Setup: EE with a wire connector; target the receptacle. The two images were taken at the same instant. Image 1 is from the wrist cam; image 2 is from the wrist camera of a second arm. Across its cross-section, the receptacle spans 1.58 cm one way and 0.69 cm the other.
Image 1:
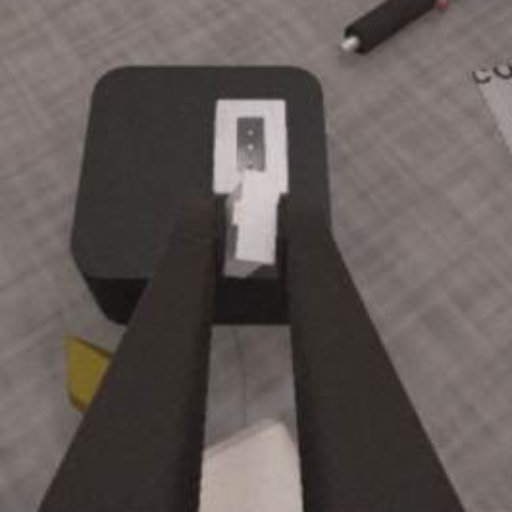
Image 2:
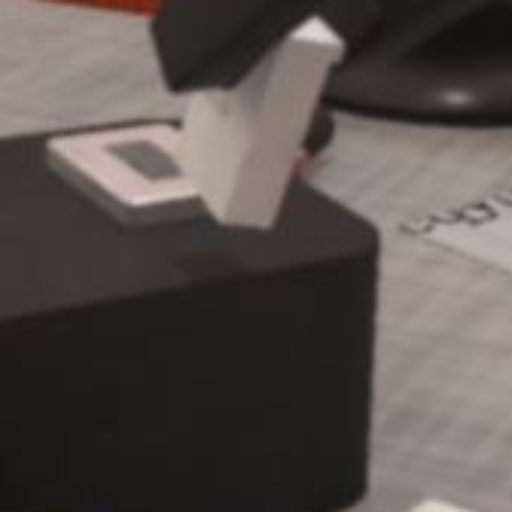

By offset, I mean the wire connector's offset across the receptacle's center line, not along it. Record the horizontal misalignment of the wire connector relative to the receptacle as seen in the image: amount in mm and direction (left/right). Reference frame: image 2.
8.6 mm right
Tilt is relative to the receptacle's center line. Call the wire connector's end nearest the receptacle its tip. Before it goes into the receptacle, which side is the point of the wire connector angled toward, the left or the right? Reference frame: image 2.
It's angled toward the left.
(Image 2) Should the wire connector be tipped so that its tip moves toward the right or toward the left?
Its tip should move toward the right.
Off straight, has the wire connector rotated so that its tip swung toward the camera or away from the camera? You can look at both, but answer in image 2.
Away from the camera
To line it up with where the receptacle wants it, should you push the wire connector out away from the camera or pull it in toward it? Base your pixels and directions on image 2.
Push out
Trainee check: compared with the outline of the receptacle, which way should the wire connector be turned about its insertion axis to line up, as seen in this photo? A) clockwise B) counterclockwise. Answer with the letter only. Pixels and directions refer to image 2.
B
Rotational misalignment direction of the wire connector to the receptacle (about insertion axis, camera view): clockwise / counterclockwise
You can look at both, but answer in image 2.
clockwise
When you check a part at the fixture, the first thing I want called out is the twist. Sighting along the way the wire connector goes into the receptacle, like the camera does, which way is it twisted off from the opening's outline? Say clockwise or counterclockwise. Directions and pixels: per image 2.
clockwise
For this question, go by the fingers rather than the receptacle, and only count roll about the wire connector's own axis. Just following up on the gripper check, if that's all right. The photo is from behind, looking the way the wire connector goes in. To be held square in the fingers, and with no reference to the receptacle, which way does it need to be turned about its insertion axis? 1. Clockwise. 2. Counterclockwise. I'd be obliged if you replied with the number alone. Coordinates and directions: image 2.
2
